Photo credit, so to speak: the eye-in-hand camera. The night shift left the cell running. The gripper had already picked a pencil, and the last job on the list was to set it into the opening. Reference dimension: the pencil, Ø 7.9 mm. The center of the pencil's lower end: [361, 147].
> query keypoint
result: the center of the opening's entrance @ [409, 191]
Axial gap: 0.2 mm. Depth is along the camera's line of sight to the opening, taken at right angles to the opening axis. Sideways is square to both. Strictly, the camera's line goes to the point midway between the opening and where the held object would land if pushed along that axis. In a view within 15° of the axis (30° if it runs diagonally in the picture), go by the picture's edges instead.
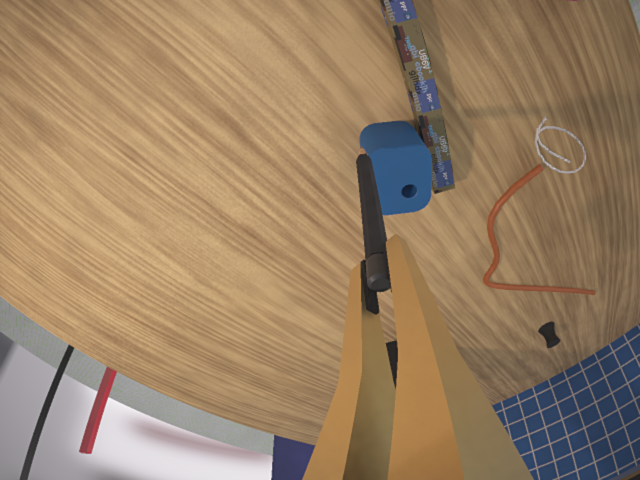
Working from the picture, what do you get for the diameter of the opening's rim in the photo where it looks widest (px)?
16 px
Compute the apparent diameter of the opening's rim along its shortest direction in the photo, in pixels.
13 px
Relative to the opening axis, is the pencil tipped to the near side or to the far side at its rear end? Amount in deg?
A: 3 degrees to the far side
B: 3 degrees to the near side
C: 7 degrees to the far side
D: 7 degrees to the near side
B
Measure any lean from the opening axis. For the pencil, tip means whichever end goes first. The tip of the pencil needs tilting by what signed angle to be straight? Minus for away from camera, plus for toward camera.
+3°
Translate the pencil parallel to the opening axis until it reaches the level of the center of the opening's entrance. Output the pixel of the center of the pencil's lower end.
[361, 146]
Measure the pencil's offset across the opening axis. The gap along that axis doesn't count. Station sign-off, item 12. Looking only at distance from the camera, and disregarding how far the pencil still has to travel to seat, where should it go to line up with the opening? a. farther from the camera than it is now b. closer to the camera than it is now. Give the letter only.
a
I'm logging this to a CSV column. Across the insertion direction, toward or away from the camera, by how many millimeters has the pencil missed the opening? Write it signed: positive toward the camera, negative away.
39.4
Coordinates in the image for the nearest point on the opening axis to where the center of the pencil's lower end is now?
[409, 192]
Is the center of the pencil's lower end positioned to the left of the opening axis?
Yes
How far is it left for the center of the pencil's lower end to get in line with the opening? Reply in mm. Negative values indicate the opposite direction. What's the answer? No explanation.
-17.7
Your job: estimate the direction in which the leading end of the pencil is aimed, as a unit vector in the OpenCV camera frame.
[0.05, -0.61, 0.79]
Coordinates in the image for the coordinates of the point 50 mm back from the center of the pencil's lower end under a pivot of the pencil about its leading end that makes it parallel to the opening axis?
[373, 194]
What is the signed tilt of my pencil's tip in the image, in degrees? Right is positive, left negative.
2°
